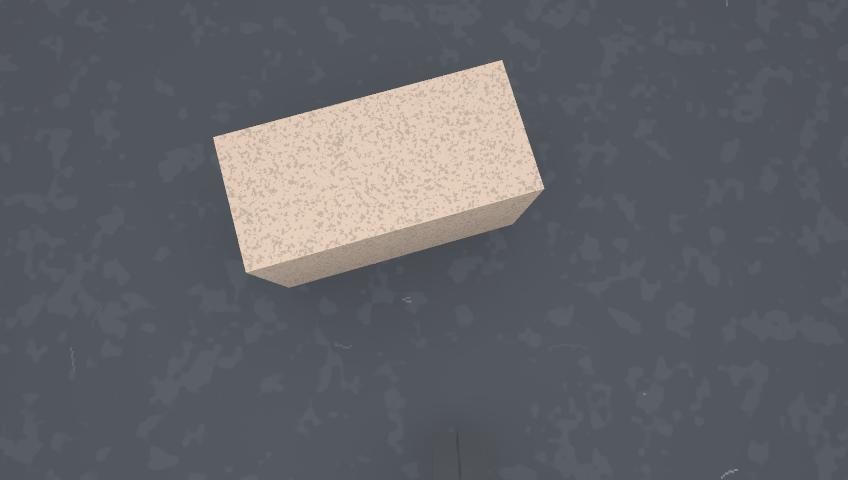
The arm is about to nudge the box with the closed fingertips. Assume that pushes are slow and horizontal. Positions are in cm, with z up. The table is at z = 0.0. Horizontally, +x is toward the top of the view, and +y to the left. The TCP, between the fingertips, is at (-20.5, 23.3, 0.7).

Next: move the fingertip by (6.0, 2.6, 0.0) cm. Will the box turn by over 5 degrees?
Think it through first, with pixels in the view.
The push goes from (455, 451) to (356, 219).
In the view, it goes mostly up.
The center of mass is at (383, 186). Projected to the push's height, it's at (386, 199).
The push's line passes left of the center of mass.
Pushing up, left of the center of mass, turns it clockwise.
Answer: Yes.
